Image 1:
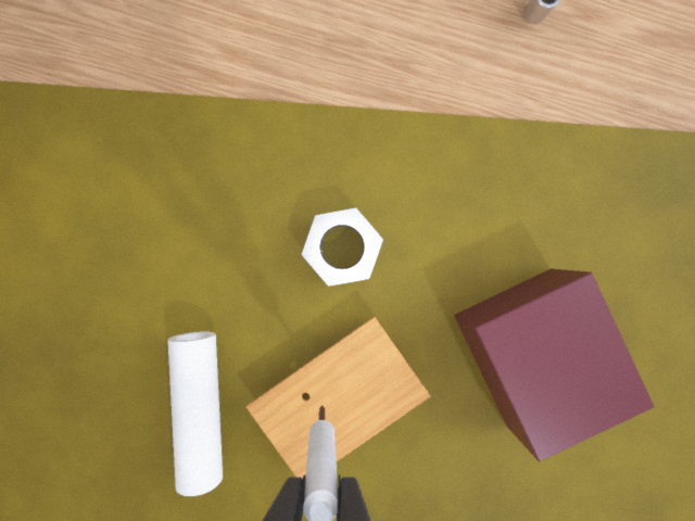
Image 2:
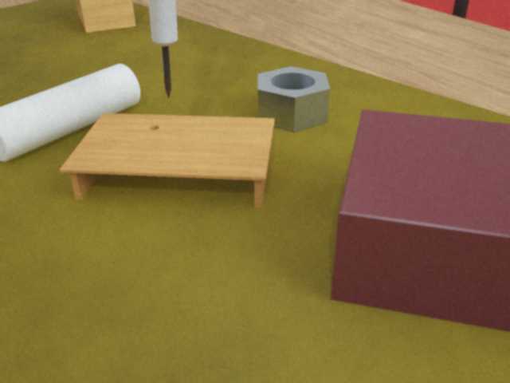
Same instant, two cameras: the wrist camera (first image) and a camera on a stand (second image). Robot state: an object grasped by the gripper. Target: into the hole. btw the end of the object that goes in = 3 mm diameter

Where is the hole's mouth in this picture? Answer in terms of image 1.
(305, 396)

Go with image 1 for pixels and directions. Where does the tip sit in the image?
(322, 405)

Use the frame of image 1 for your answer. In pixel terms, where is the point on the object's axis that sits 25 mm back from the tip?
(321, 429)

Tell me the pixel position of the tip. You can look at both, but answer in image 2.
(168, 98)

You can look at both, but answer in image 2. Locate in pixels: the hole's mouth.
(154, 127)

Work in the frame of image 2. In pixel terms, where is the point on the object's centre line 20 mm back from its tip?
(165, 55)

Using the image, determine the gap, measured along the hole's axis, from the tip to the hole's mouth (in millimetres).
17.3 mm

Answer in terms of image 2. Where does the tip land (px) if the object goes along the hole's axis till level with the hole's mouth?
(172, 132)

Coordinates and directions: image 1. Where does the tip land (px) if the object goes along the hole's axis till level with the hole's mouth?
(324, 392)

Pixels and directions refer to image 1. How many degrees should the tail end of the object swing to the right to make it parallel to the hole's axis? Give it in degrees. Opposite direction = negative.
-3.6

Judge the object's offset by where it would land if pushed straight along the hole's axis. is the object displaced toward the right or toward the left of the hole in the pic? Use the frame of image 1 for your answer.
toward the right

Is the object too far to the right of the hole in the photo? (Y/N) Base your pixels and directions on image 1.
Y

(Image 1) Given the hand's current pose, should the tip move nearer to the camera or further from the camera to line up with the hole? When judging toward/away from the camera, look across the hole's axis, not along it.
Further
